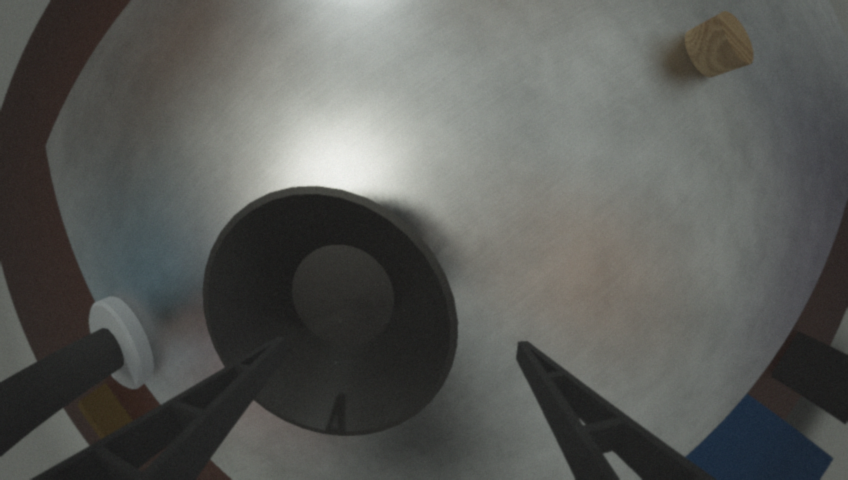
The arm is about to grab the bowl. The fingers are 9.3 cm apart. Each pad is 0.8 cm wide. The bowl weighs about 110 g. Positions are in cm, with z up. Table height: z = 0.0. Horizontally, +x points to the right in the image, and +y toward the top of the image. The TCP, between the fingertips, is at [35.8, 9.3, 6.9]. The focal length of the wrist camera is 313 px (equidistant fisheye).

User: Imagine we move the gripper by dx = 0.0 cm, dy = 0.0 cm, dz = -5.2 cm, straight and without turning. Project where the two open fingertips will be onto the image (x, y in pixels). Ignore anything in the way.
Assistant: [323, 305] and [491, 306]

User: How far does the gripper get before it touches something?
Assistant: All the way

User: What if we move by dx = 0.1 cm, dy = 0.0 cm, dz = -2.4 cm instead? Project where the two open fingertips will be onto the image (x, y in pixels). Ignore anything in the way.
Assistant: [308, 324] and [505, 326]

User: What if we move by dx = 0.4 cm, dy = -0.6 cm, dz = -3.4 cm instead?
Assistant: [321, 327] and [505, 328]

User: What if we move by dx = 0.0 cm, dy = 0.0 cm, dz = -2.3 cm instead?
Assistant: [305, 324] and [503, 327]
